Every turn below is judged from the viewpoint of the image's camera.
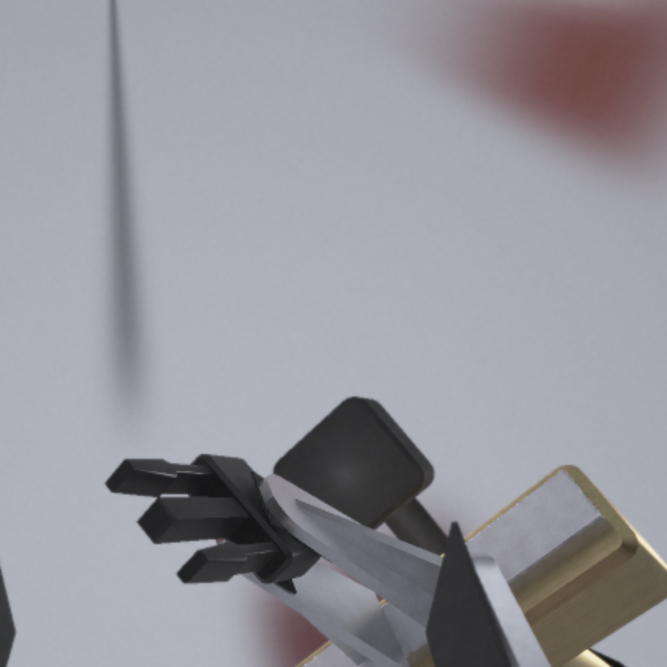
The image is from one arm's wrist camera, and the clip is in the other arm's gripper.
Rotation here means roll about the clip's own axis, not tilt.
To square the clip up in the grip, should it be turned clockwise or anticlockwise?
Clockwise
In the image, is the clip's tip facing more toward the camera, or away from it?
Toward
